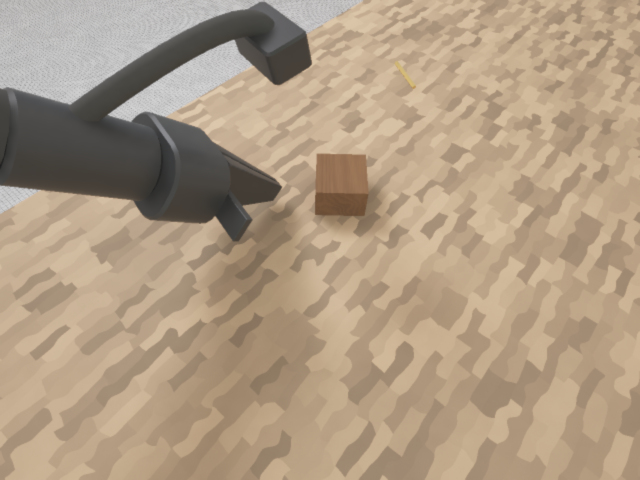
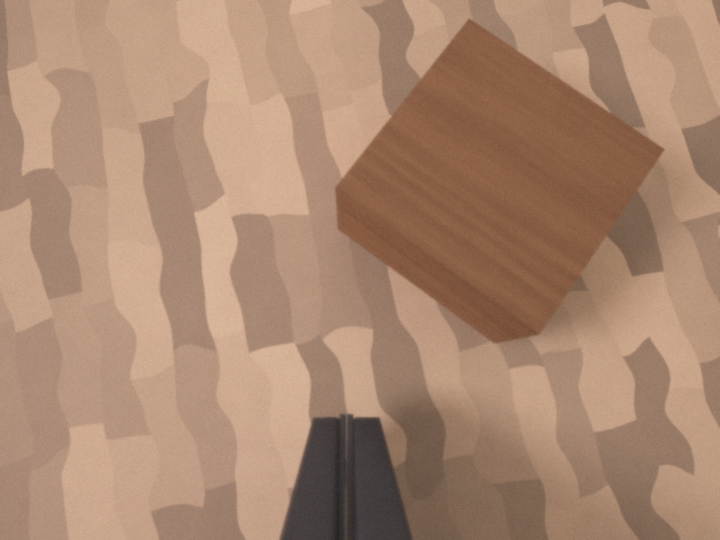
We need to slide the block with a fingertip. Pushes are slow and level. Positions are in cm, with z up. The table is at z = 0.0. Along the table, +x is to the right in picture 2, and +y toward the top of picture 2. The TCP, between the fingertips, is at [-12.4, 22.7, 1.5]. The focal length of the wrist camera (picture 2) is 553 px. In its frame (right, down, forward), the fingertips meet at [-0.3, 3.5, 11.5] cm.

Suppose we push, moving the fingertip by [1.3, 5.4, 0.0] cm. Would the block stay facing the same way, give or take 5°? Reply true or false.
false

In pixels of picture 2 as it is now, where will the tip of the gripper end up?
[404, 191]

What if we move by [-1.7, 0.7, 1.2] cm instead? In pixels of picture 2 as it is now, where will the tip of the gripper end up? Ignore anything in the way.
[257, 407]
